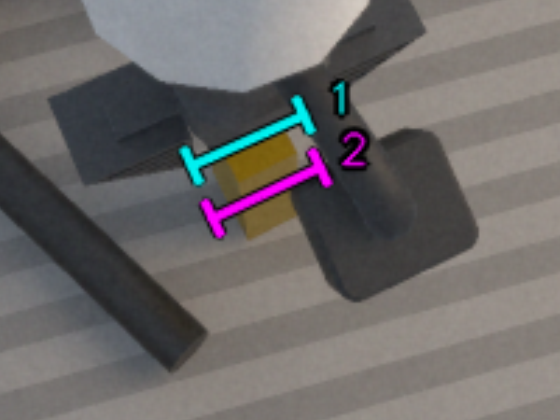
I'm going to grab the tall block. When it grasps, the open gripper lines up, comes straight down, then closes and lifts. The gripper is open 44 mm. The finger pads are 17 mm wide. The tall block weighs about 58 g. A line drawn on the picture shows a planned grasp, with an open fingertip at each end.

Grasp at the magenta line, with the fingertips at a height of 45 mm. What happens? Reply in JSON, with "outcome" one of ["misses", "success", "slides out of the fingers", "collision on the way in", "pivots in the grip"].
{"outcome": "success"}
